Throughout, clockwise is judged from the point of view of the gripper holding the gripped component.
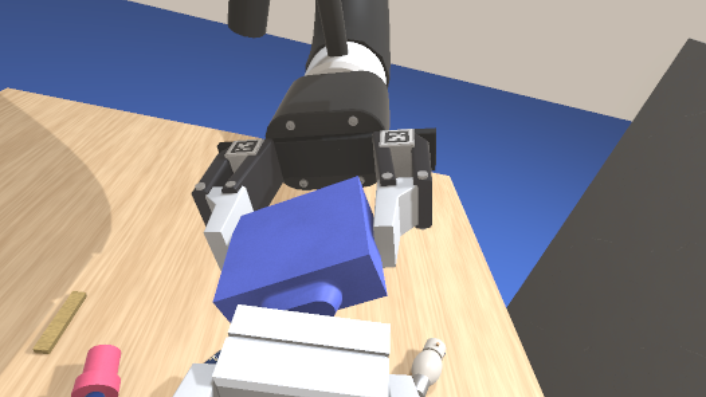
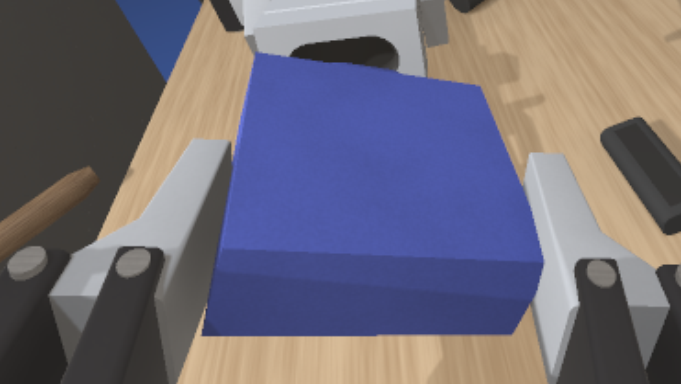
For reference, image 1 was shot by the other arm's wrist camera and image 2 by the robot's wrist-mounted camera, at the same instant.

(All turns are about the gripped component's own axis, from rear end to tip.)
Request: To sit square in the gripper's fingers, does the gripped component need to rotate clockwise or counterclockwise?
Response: Counterclockwise

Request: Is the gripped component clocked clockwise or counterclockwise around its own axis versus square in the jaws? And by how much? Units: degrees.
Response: 13° clockwise
